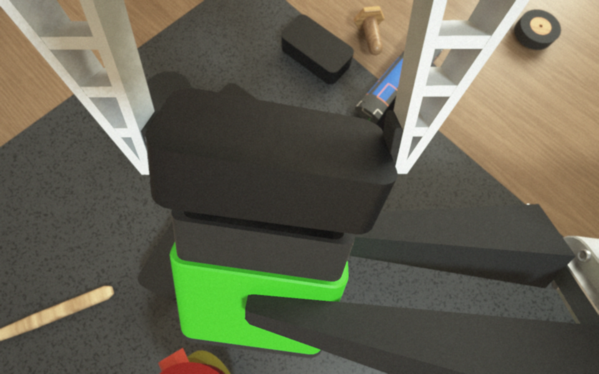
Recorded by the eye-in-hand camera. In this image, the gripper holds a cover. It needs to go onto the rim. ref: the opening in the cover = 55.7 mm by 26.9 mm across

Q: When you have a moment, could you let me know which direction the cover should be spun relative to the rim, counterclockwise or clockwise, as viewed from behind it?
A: Clockwise
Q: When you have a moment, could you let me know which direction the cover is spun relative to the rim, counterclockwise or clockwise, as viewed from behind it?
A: Counterclockwise
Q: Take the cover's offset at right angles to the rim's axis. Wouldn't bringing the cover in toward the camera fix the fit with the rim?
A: No
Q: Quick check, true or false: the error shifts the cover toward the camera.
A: True
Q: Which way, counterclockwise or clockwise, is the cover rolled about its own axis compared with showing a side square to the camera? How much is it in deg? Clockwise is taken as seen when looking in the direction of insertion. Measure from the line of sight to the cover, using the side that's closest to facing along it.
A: counterclockwise, 3 degrees
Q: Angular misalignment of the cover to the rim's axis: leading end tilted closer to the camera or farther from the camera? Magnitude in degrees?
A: farther, 1 degree
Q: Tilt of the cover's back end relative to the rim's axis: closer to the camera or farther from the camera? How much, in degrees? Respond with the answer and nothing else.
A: closer, 1 degree
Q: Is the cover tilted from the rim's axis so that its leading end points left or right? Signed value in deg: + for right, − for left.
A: -3
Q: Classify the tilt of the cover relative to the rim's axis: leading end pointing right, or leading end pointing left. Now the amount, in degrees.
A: left, 3 degrees
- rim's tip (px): (268, 203)
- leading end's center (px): (269, 184)
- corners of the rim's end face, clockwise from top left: (194, 166), (351, 190), (355, 246), (167, 218)
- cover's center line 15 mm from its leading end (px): (277, 140)
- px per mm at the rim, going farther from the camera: 2.1
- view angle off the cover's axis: 50 degrees
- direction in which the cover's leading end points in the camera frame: [-0.19, 0.75, 0.63]
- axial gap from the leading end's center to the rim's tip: 10 mm
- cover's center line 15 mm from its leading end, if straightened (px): (274, 139)
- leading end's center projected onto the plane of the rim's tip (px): (266, 210)
